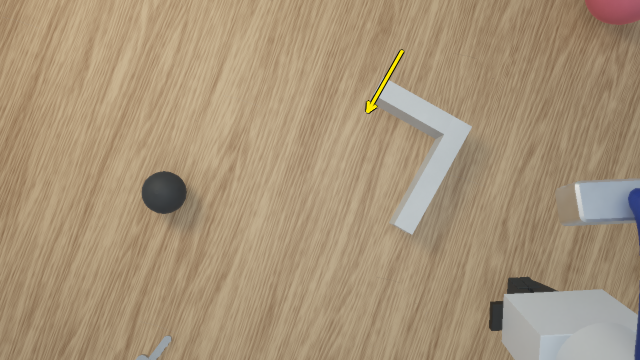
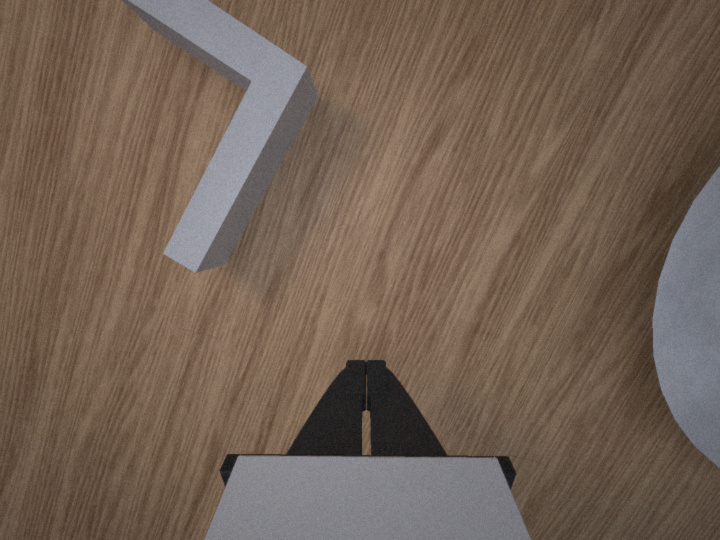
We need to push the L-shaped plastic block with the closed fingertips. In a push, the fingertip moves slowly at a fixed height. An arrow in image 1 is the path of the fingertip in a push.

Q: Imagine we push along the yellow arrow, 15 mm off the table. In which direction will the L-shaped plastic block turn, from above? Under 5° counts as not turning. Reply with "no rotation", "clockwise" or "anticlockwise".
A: anticlockwise
